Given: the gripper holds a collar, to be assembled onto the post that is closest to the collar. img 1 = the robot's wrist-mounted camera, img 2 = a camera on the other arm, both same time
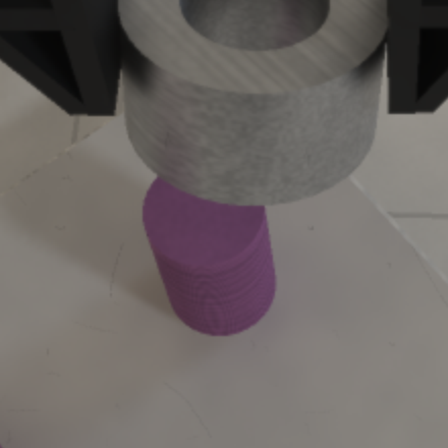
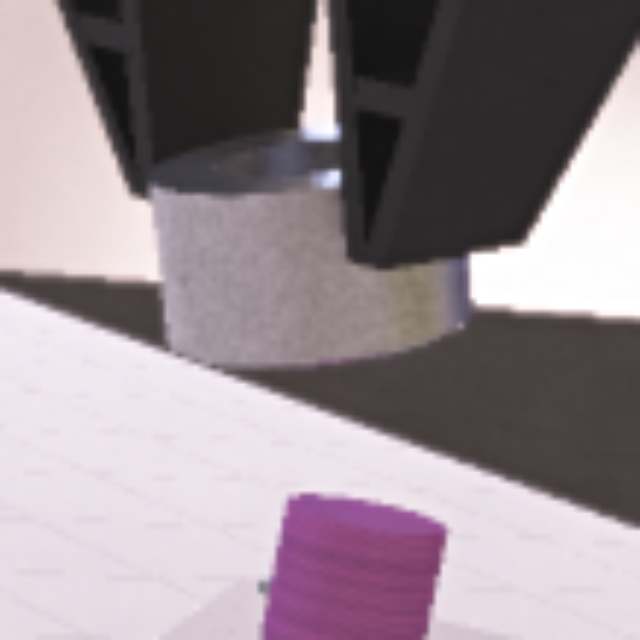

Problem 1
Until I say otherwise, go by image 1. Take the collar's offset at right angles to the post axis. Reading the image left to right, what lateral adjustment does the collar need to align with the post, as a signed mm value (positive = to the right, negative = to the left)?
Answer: -6.5 mm
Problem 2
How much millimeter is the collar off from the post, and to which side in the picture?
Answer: 6.5 mm to the right
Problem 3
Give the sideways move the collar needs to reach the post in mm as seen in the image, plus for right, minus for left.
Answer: -6.5 mm
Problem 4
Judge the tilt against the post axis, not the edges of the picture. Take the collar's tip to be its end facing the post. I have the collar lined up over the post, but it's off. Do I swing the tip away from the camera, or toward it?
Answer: Away from the camera.
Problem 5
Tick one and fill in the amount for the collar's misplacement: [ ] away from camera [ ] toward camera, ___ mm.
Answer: Away from camera, 1.9 mm
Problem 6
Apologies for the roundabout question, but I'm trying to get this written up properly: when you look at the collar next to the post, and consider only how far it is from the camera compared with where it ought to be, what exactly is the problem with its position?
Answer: It's too far from the camera
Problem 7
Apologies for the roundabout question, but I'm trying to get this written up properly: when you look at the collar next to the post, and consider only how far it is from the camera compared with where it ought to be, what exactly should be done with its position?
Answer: Move it closer to the camera
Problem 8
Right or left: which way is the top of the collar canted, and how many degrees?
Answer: Right, 8 degrees
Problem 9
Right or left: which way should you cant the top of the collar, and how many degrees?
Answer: Left, 8 degrees
